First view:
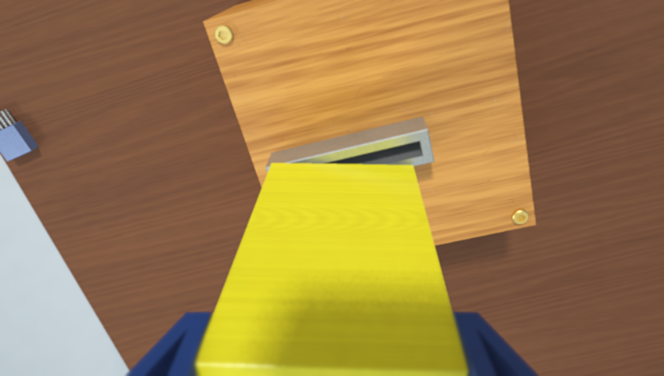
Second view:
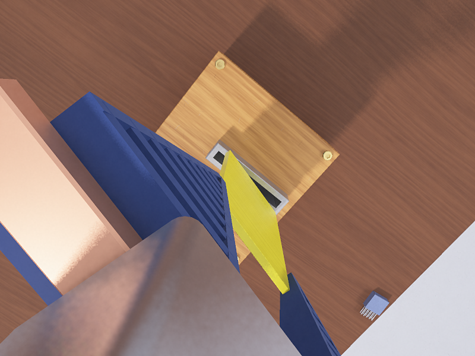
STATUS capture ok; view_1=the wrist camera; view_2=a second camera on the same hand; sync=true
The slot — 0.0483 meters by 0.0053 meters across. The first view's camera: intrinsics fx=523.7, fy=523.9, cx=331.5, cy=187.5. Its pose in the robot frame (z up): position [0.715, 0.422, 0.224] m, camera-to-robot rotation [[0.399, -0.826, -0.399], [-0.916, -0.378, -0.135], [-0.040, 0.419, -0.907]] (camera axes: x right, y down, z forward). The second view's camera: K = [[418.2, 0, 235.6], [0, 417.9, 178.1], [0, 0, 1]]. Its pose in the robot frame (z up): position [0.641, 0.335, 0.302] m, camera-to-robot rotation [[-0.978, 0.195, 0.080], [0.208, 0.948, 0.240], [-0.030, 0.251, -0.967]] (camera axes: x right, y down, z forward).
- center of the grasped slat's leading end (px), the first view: (341, 168)
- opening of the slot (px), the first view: (349, 165)
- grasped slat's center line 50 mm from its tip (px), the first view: (337, 248)
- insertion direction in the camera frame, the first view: [0.04, -0.42, 0.91]
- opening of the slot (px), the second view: (247, 180)
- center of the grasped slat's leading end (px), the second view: (250, 183)
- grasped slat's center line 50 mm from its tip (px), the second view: (251, 211)
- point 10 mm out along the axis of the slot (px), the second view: (247, 184)
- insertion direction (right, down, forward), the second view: [0.03, -0.25, 0.97]
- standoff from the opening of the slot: 1.4 mm
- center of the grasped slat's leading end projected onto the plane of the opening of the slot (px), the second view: (250, 182)
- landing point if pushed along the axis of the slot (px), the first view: (342, 166)
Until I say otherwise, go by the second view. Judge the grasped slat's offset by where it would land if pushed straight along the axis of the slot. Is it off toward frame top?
No
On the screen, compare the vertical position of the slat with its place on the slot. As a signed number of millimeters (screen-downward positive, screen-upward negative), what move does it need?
-1.6 mm
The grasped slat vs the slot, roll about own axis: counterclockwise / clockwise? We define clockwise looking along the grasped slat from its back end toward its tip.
clockwise
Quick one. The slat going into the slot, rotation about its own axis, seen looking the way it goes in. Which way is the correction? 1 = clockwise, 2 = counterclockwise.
2
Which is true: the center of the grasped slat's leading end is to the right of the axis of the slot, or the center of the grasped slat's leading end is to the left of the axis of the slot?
right
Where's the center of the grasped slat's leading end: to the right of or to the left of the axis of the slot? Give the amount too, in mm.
right, 1.9 mm
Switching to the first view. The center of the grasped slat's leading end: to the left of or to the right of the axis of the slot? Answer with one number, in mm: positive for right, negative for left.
-2.4
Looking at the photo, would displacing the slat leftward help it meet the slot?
No
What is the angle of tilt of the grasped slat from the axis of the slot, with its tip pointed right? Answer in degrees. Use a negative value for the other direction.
0
